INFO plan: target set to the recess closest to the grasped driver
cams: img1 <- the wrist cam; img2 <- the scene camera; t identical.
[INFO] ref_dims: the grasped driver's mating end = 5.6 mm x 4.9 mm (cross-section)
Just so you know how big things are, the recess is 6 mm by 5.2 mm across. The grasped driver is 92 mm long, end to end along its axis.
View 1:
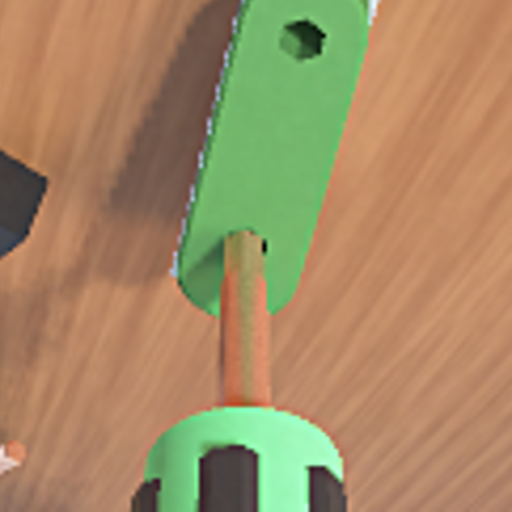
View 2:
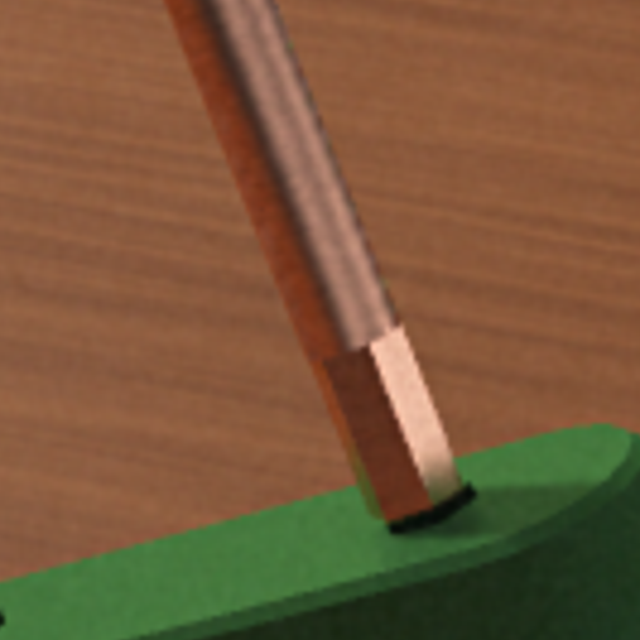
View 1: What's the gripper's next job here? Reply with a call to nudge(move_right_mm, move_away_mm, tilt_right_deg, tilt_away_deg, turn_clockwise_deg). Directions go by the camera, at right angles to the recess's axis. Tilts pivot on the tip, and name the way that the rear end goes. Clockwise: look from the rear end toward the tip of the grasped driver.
nudge(0.3, 0.5, -6, -1, 13)
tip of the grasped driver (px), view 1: [243, 245]
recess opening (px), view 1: [245, 247]
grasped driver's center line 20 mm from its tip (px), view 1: [243, 334]
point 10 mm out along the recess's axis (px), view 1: [236, 287]
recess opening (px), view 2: [431, 509]
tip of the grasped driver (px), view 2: [419, 507]
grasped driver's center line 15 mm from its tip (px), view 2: [320, 256]
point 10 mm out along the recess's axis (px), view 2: [357, 350]
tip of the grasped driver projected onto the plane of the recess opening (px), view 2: [422, 513]
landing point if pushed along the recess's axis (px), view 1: [244, 244]
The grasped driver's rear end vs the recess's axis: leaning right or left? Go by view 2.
right
